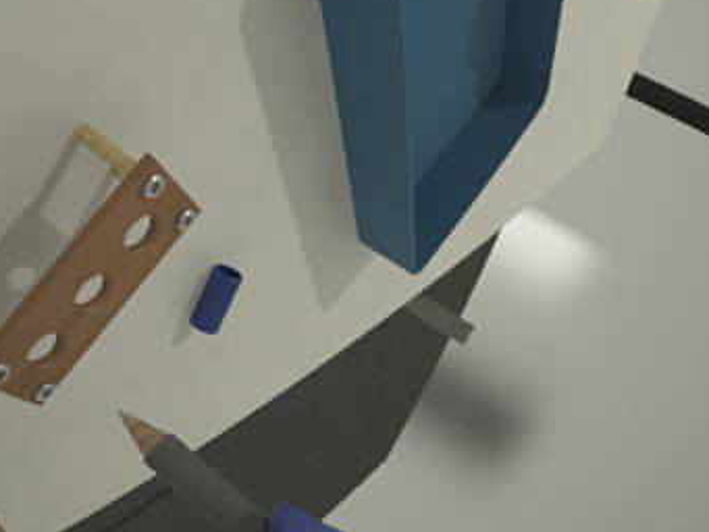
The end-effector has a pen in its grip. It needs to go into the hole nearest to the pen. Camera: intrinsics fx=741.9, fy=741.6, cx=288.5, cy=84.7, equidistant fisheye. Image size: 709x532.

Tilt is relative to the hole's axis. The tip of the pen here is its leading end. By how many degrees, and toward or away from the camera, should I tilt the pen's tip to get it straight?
12 degrees, away from the camera.
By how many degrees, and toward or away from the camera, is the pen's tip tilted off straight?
12 degrees, toward the camera.
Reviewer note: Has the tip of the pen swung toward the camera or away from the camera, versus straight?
The tip has swung 12° toward the camera.
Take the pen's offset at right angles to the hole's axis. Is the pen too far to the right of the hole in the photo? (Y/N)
Y
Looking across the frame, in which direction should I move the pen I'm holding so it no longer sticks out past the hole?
To the left.
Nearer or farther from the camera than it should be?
farther
